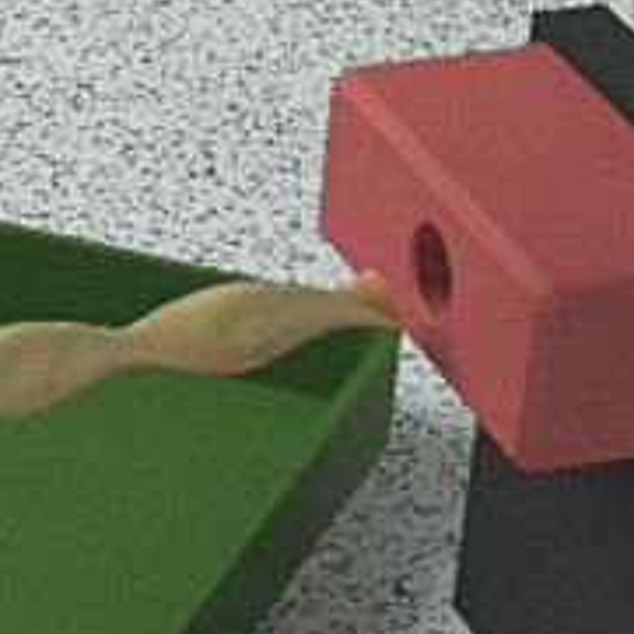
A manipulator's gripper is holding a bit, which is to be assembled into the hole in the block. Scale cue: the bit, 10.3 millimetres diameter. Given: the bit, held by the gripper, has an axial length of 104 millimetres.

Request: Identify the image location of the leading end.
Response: [382, 299]
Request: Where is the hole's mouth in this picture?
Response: [429, 273]
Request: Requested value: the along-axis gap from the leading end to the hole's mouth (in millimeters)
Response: 5.7 mm
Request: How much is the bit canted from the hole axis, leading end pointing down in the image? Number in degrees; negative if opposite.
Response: -3
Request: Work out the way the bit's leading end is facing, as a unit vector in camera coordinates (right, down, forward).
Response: [0.97, -0.20, 0.14]
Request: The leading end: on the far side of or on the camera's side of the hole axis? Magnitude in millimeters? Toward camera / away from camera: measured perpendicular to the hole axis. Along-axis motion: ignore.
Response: far side, 1.1 mm
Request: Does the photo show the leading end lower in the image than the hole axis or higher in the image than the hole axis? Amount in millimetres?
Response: lower, 2.3 mm
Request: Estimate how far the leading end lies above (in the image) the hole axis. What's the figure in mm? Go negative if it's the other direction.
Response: -2.3
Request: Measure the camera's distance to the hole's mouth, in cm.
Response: 45.5 cm
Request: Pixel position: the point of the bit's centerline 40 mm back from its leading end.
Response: [53, 362]
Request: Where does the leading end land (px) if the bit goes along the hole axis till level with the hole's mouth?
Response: [428, 293]
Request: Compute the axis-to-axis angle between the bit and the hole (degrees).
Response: 4°
